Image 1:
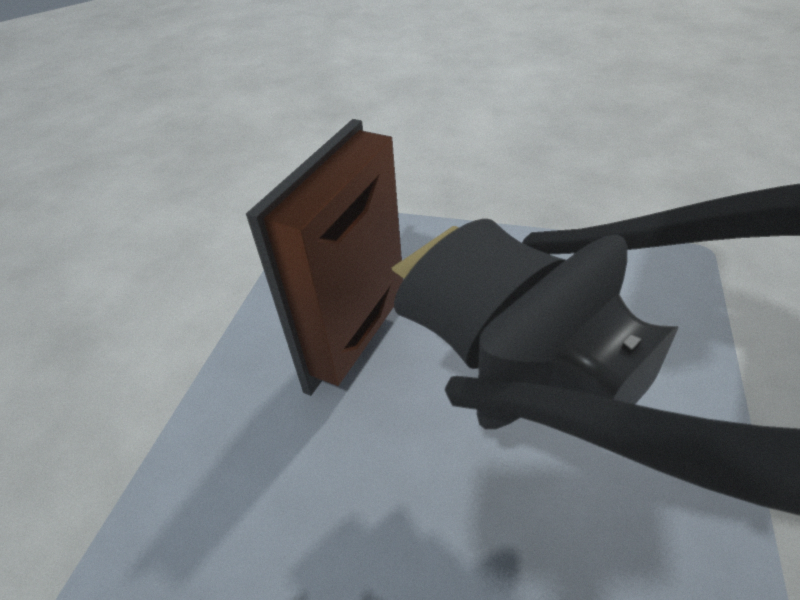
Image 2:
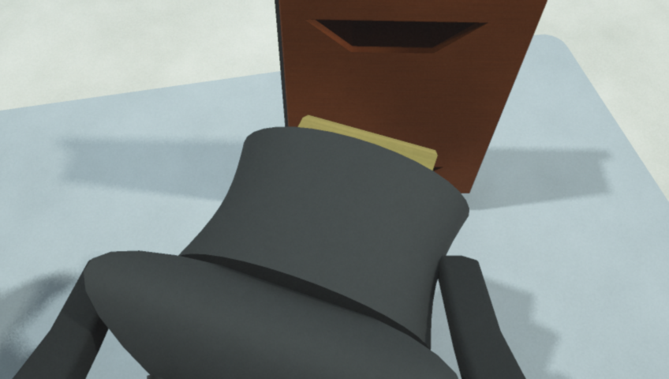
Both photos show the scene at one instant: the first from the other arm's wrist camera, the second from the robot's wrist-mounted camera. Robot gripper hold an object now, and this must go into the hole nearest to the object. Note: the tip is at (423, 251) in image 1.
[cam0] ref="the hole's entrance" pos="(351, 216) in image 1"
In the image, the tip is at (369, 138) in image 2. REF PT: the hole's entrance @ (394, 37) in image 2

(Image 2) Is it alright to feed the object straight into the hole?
No. Swing the object's rear end 20° right and 3° to the far side, pivoting on its tip. Move the object 7 mm right. Then guide it straight in.
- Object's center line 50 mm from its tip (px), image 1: (545, 328)
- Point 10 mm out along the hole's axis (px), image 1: (375, 223)
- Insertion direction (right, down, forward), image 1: [-0.89, -0.29, 0.36]
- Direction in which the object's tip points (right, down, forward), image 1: [-0.68, -0.49, 0.55]
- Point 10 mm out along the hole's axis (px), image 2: (396, 65)
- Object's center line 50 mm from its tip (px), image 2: (278, 354)
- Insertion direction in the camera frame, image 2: [0.00, -0.83, 0.55]
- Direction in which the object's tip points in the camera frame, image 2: [0.34, -0.78, 0.52]
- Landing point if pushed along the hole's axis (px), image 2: (365, 36)
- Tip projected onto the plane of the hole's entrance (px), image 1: (341, 228)
